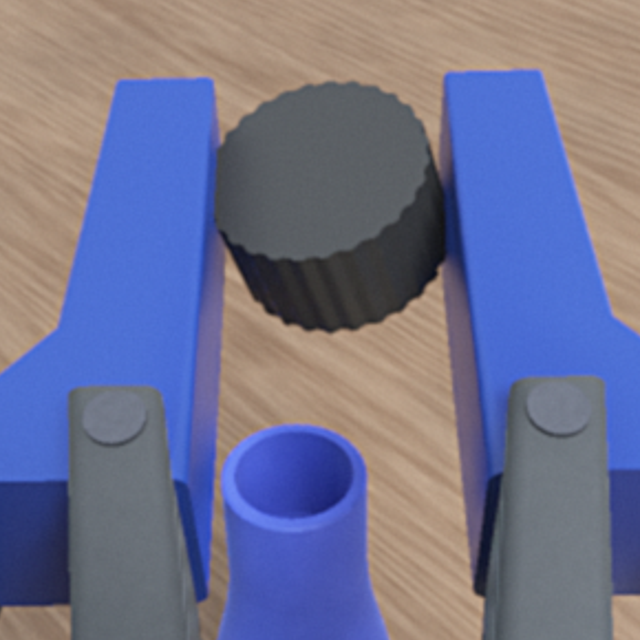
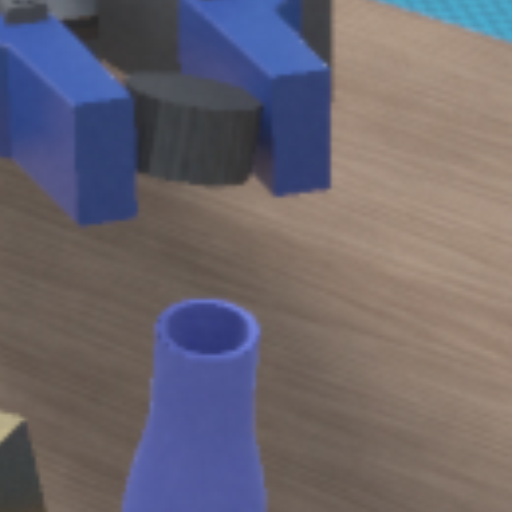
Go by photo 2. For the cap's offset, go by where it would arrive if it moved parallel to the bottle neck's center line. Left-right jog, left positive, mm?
-5.7 mm

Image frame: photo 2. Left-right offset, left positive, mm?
5.7 mm

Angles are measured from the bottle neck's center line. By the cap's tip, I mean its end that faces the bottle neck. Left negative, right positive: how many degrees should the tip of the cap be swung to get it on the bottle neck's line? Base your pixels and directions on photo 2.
6°

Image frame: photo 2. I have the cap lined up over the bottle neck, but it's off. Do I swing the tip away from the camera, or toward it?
Away from the camera.

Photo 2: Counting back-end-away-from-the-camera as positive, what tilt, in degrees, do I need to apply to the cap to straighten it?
-20 degrees

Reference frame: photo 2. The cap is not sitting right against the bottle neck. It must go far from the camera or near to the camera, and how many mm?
Far from the camera, by 2.0 mm.

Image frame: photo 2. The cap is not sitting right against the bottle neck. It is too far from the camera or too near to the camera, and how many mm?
Too near to the camera, by 2.0 mm.

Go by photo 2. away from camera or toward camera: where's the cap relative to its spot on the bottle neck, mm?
toward camera, 2.0 mm
